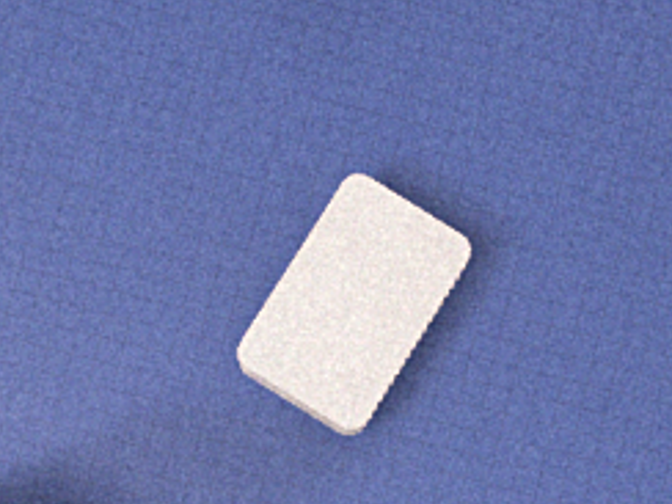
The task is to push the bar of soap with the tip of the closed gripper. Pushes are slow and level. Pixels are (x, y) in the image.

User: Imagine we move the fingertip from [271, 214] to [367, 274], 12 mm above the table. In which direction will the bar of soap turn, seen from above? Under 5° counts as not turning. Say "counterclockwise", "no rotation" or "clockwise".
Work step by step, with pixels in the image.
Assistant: In the image, it goes mostly right.
The center of mass is at [353, 305].
The push's line passes above the center of mass.
Pushing right, above the center of mass, turns it clockwise.
Answer: clockwise
